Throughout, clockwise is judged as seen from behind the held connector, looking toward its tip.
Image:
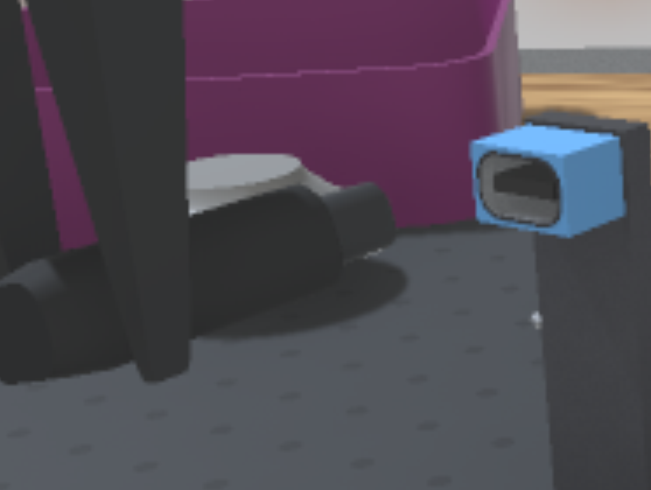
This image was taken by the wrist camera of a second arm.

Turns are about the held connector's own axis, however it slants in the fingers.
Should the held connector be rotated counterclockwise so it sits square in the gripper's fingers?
No
